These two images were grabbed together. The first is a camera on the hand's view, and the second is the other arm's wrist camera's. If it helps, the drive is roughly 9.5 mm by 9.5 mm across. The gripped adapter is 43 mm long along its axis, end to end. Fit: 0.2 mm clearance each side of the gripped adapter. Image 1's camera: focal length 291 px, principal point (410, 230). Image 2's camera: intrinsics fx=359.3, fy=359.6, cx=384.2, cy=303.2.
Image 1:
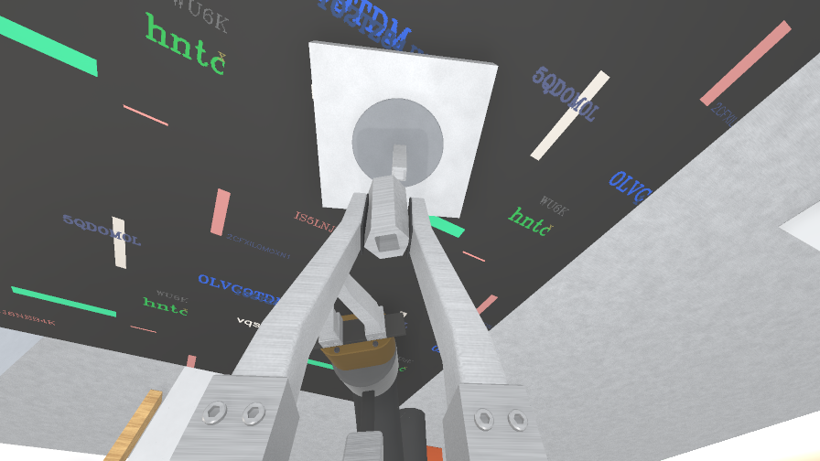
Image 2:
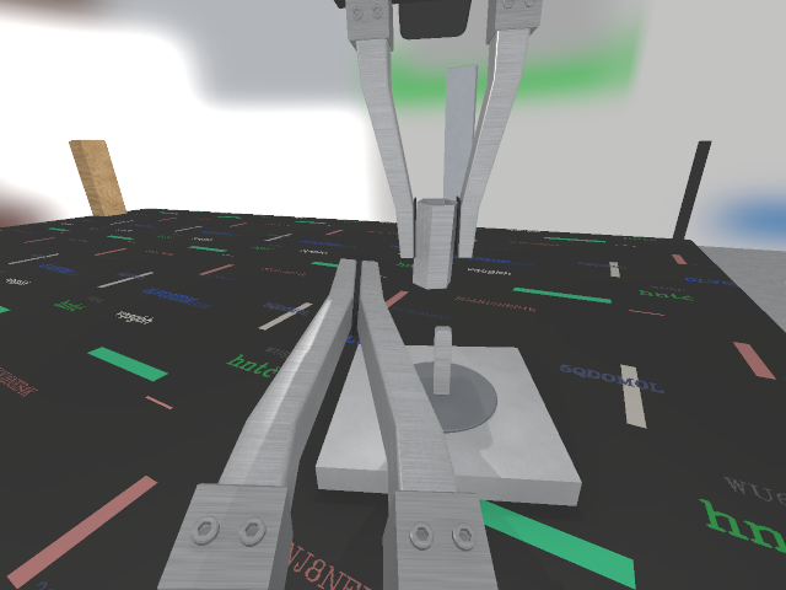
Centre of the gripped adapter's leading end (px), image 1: (386, 190)
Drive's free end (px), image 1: (398, 175)
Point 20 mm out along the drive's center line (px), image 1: (398, 190)
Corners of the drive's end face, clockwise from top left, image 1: (393, 169), (405, 170), (404, 181), (392, 180)
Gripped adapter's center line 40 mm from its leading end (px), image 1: (387, 238)
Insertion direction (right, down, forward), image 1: [-0.02, -0.60, 0.80]
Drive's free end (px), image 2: (443, 328)
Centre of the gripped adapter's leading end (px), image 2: (431, 282)
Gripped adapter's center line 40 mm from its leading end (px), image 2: (437, 208)
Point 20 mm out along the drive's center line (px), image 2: (444, 295)
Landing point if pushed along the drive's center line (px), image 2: (430, 325)
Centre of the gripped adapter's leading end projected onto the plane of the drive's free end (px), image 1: (388, 169)
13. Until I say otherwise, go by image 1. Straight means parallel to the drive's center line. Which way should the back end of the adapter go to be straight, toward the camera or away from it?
Toward the camera, by 4°.
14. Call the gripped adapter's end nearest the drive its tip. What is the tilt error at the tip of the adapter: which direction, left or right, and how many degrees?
Left, 3°
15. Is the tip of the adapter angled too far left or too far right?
Too far left
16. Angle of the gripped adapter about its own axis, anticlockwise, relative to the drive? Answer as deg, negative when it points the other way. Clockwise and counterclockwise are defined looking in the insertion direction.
+15
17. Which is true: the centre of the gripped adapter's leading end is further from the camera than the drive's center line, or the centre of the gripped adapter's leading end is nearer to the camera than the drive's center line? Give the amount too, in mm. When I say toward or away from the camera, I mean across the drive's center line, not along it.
Nearer, 3.4 mm
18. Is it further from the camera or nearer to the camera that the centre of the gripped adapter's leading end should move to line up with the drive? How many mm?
Further, 3.4 mm
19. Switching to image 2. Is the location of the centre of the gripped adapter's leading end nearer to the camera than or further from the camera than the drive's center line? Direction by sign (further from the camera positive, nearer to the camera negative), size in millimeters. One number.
+3.0
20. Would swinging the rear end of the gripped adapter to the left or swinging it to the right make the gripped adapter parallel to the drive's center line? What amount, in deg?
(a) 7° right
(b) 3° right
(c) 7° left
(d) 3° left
d
